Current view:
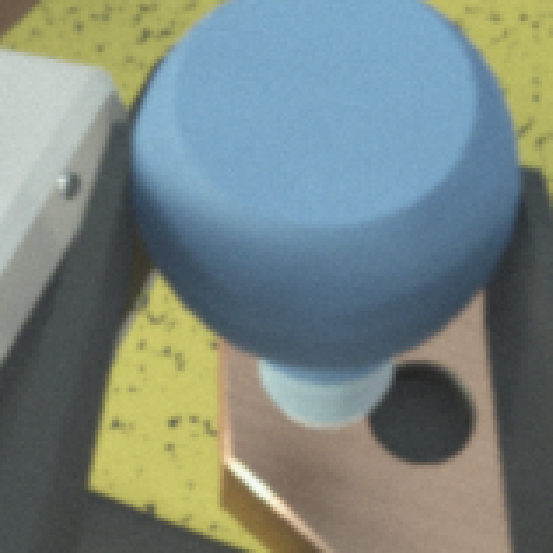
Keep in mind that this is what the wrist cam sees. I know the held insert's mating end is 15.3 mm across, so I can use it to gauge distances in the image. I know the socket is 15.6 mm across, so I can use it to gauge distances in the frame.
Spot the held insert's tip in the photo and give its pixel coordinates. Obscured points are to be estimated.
(326, 379)
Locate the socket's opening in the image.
(421, 412)
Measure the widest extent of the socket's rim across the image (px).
105
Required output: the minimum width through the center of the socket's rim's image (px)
96
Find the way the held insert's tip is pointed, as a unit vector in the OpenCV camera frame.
[0.01, 0.52, 0.85]
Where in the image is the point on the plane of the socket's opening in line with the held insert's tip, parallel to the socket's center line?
(313, 430)
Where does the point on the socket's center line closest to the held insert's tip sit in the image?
(442, 360)
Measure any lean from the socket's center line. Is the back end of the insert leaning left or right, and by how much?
Left, 6°
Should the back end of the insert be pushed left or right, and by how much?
Right, 6°
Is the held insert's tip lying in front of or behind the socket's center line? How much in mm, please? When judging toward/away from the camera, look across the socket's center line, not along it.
8 mm in front
